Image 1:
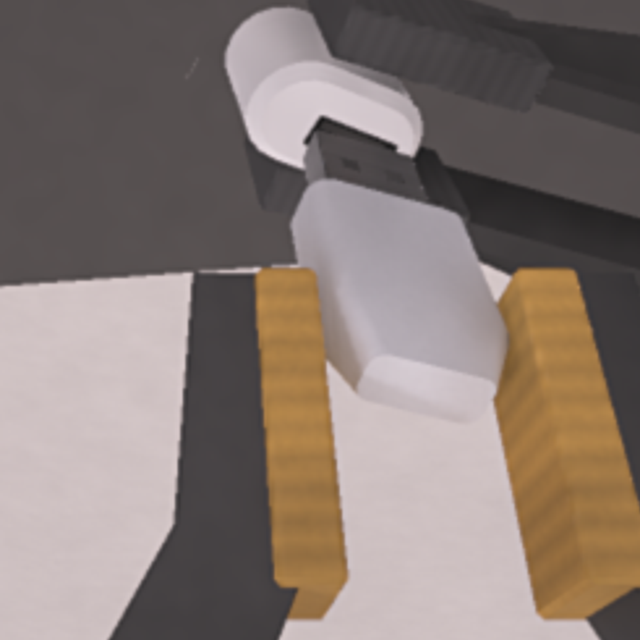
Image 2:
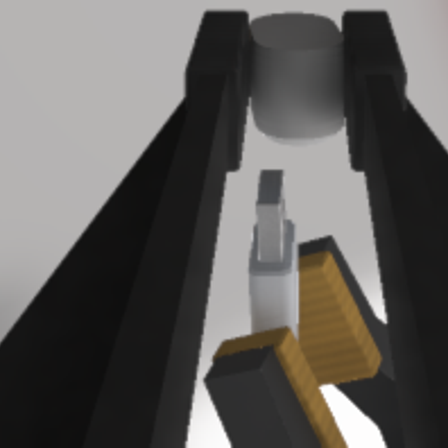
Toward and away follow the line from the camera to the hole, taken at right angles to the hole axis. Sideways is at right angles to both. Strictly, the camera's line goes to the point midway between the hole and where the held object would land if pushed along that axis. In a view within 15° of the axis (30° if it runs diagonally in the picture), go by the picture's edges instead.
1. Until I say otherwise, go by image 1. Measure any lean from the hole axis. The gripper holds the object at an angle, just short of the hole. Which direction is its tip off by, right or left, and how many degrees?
Right, 5 degrees
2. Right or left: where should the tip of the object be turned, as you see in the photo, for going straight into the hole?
left
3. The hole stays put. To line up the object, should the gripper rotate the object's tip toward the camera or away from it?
Rotate the tip 3° toward the camera.
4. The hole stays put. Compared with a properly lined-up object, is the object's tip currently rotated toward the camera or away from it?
The tip is rotated 3° away from the camera.
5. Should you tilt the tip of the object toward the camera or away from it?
toward
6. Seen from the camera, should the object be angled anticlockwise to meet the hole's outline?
No
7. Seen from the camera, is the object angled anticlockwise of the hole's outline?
Yes
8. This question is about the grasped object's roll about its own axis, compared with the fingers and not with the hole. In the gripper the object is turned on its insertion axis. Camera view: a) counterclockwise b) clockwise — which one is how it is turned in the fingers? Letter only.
b
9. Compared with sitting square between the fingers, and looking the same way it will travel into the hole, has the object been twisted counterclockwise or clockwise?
clockwise
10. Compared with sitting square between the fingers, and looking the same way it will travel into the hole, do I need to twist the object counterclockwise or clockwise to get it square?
counterclockwise
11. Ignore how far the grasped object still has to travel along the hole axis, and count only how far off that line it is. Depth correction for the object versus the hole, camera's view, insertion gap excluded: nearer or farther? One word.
farther
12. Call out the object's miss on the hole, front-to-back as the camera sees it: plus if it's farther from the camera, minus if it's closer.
-8.7 mm
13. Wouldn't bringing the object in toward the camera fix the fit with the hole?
No
